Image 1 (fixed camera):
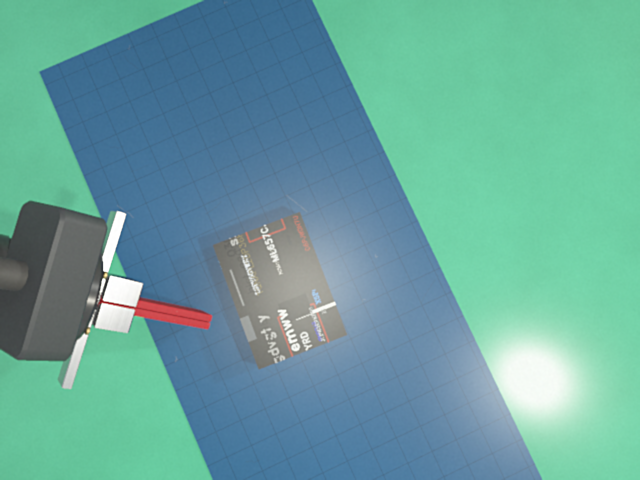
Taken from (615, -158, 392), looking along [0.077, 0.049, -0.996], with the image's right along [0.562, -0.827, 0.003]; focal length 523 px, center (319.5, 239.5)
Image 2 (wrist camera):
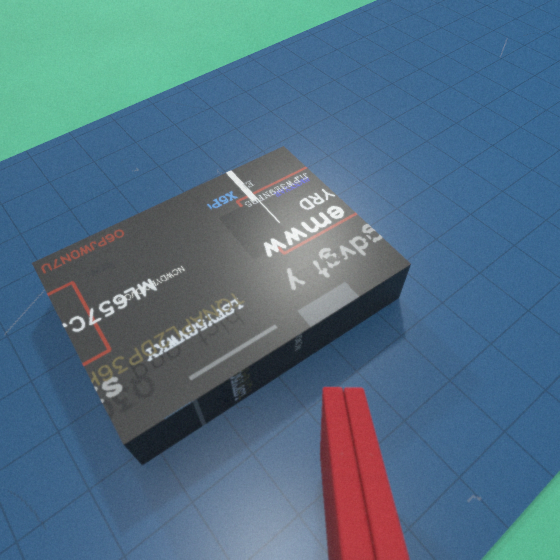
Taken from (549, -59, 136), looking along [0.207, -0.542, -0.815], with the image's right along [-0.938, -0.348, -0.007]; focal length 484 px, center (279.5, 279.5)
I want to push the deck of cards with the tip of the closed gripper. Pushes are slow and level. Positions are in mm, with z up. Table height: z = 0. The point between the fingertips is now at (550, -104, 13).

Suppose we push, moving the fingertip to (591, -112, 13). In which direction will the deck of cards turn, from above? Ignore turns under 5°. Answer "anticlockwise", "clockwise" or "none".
clockwise

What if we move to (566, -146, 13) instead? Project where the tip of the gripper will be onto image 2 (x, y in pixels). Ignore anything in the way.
(329, 278)
